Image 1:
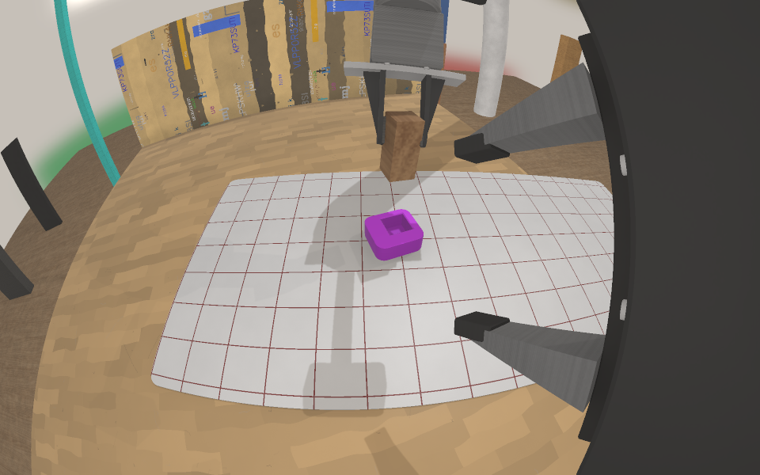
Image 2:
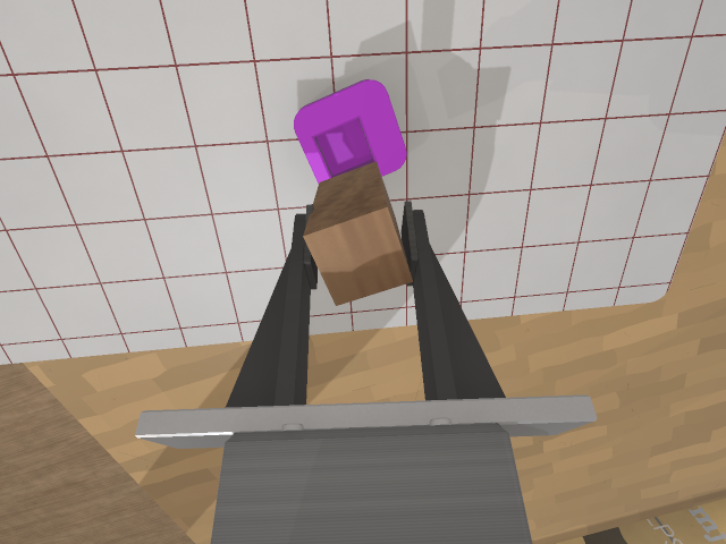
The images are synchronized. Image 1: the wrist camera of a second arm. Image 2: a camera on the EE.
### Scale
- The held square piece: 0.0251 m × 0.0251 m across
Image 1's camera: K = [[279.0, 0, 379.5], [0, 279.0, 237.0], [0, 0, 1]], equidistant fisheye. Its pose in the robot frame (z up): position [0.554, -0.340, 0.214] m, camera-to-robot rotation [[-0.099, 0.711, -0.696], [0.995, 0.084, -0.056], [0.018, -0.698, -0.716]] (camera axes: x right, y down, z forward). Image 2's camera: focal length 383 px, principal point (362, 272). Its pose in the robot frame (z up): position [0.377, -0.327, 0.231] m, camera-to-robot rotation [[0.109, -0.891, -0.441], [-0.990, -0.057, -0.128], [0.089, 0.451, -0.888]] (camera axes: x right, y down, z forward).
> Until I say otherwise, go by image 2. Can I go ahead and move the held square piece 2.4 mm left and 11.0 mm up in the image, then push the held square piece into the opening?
Not yet. Swing the held square piece's tail end 3.9° right, pivoting on its tip. Then make that move, and guide it straight in.
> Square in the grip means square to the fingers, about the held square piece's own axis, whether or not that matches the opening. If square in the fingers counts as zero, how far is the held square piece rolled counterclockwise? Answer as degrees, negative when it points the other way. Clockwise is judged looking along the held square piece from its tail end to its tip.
18.1
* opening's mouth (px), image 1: (396, 223)
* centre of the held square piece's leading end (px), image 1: (396, 173)
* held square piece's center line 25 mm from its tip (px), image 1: (400, 150)
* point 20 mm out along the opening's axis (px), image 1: (397, 208)
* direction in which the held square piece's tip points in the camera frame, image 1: [-0.09, 0.71, 0.70]
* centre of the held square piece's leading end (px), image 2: (358, 199)
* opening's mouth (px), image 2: (345, 151)
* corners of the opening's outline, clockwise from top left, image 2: (313, 137), (359, 118), (376, 164), (333, 182)
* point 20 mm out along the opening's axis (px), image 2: (347, 158)
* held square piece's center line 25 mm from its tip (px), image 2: (358, 220)
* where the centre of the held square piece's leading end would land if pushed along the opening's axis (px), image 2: (350, 172)
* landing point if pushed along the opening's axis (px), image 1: (393, 216)
